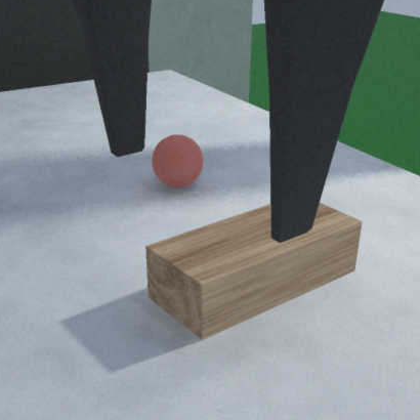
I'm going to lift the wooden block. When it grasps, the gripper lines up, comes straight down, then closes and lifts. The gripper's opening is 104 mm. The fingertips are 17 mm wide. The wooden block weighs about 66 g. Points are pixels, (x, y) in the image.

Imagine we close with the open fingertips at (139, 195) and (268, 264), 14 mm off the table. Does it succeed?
No
